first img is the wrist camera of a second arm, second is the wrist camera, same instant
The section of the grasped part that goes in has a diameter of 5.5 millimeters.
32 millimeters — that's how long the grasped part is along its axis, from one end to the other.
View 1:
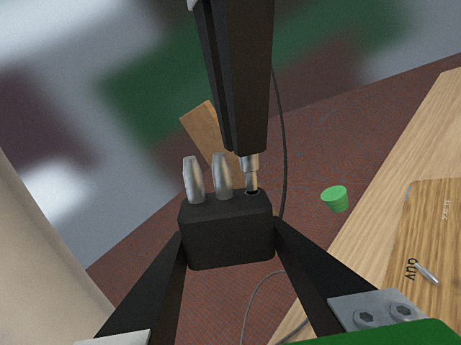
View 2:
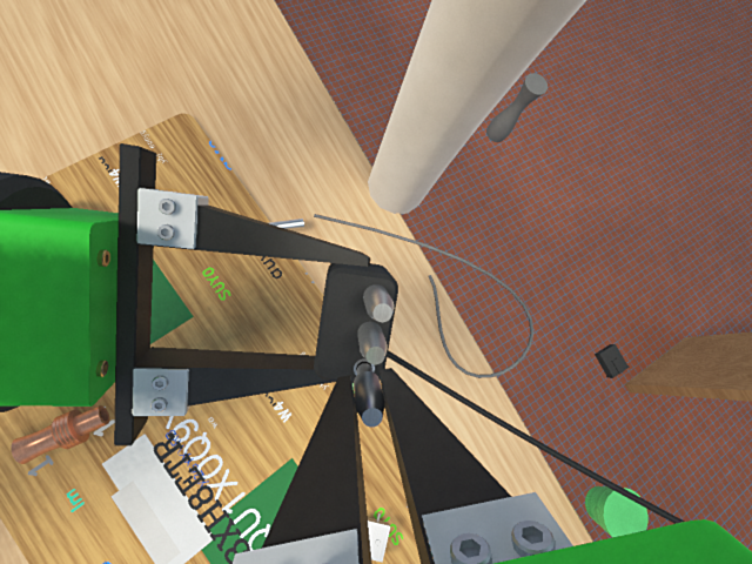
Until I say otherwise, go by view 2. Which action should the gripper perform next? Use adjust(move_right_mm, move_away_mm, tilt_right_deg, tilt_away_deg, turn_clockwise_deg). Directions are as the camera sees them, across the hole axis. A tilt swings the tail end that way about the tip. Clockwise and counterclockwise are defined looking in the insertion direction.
adjust(0.0, 0.0, 0, 0, 0)
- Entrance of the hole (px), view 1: (252, 192)
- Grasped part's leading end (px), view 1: (252, 190)
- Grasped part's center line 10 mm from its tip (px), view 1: (250, 170)
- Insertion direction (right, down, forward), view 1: [0.12, 0.93, 0.34]
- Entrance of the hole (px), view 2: (364, 368)
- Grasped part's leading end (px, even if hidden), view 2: (364, 369)
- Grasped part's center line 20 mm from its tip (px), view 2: (368, 396)
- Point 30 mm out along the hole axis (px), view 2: (371, 412)
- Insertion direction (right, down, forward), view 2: [-0.10, -0.18, 0.98]
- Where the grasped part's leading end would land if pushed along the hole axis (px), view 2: (364, 368)
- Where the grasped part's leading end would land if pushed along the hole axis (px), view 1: (252, 192)
